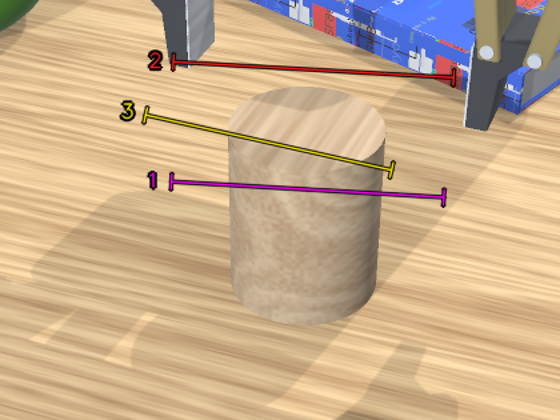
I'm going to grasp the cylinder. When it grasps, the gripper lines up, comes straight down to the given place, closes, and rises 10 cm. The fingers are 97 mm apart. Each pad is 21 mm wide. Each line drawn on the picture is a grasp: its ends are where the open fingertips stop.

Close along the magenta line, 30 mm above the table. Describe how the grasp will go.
It's held firmly, and lifts cleanly.
